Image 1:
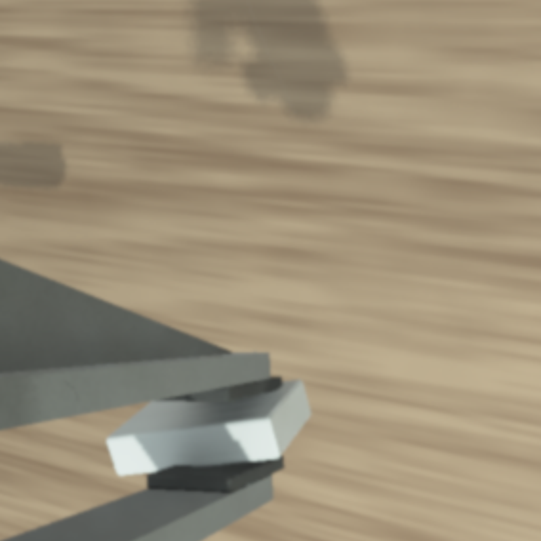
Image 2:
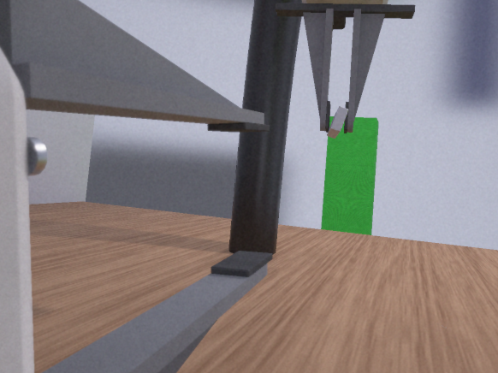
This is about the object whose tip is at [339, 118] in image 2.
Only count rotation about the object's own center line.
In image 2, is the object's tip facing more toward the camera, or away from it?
toward

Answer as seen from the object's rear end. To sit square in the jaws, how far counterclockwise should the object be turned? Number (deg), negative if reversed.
-17

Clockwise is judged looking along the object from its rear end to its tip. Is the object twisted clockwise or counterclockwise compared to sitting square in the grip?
counterclockwise

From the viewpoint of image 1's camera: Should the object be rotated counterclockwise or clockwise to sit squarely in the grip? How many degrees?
clockwise, 17°
